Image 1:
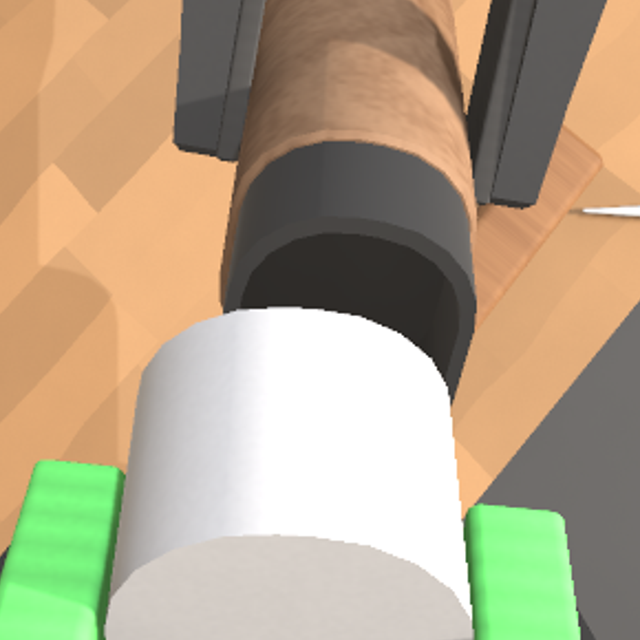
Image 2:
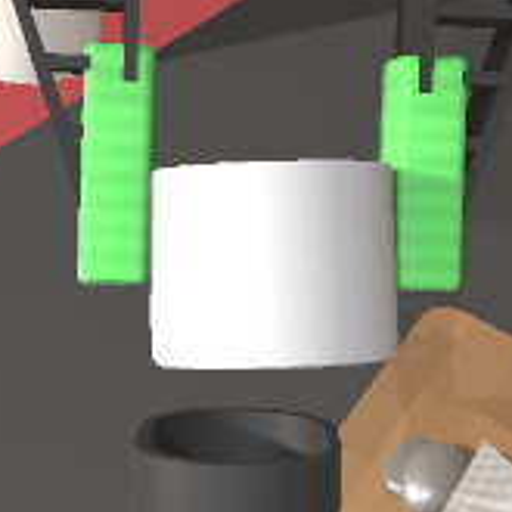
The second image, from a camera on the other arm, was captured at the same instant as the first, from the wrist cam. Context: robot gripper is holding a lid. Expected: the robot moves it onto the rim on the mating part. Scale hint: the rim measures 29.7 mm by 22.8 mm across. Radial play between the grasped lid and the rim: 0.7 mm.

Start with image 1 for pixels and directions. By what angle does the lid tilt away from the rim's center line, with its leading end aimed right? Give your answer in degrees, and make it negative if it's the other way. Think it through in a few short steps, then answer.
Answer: Leading end at [289, 441]
10 mm back along its center line: [288, 539]
If it were straight, that would be at [283, 531]
The difference has a component of 5.0 px right
At about 12.04 px/mm, that's 5.0 / 12.04 = 0.4 mm
Its tail end leans asin(0.4 / 10) = 2° that way, so its leading end points left
Final answer: -2
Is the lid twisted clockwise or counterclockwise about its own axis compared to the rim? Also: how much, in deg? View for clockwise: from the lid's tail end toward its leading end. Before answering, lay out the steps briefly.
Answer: Across its leading end, its midline runs from [137, 432] to [443, 450]
Matched to the rim, that would run from [138, 421] to [440, 461]
So it's rolled about 6° counterclockwise
Final answer: Counterclockwise, 6°
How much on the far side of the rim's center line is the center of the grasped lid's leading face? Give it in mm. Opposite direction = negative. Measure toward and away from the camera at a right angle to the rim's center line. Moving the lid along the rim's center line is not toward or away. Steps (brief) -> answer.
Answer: Image 1: leading end at [289, 441], rim at [342, 346]
Image 2: leading end at [271, 357], rim at [238, 434]
Let g be the gap along the axis, d the offset away from image 1's camera, and s the offset to the right in image 1
s ≈ -4.3 mm
In image 1 it looks 8.5 mm out along the axis: 0.66 g + 0.75 d + 0.02 s = 8.5
In image 2 it looks 8.8 mm out along the axis: 0.98 g + 0.21 d - 0.03 s = 8.8
Solving: g = 7.9 mm, d = 4.5 mm
Final answer: 4.5
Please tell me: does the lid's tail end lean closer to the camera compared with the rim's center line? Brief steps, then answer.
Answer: Leading end at [289, 441]
10 mm back along its center line: [288, 539]
If it were straight, that would be at [283, 531]
The difference has a component of 8.5 px farther from the camera
At about 8.42 px/mm, that's 8.5 / 8.42 = 1.0 mm
Its tail end leans asin(1.0 / 10) = 6° that way, so its leading end points closer to the camera
Final answer: No
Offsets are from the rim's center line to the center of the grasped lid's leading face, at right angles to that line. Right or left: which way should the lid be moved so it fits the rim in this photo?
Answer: right
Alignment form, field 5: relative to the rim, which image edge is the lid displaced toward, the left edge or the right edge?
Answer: Left edge
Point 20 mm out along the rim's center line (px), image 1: [337, 518]
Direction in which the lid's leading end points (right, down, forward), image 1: [0.06, -0.56, 0.83]
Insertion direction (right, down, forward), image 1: [0.10, -0.47, 0.88]
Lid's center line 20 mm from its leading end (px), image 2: [266, 186]
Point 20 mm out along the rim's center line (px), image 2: [242, 257]
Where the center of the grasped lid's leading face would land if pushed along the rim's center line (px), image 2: [270, 425]
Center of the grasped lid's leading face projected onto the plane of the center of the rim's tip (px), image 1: [294, 379]
